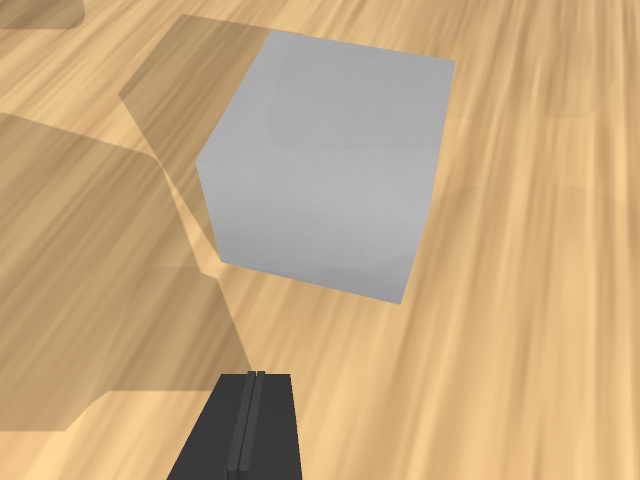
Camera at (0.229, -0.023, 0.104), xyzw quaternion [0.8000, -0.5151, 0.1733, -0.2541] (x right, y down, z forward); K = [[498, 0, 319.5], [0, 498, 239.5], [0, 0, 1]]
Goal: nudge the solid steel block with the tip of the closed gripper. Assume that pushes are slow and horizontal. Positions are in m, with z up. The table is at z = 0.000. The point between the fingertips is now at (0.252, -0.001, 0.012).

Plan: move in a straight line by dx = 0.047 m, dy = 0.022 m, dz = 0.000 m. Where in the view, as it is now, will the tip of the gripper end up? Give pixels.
(271, 189)

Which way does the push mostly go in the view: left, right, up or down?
up

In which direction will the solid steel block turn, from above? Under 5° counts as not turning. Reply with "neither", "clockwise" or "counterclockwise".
clockwise
